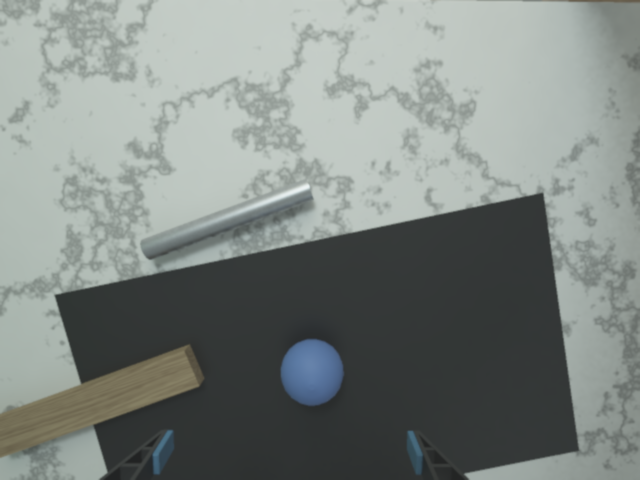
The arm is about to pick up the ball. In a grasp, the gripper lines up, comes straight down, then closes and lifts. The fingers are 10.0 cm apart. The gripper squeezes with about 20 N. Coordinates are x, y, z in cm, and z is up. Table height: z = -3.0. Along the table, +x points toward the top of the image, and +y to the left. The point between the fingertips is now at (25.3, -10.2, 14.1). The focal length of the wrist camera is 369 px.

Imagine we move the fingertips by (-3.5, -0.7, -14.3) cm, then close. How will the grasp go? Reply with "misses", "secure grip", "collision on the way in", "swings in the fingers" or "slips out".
secure grip

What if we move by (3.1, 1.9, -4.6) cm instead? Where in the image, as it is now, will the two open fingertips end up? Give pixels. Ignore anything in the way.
(167, 330) and (352, 331)

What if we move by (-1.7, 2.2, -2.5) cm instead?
(150, 439) and (350, 439)

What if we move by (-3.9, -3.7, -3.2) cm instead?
(270, 468) and (459, 468)

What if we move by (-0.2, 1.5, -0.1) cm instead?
(140, 443) and (371, 443)

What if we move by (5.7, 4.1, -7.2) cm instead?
(146, 274) and (312, 276)

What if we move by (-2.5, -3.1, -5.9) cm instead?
(266, 413) and (434, 414)

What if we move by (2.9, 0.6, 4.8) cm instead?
(86, 453) and (430, 453)
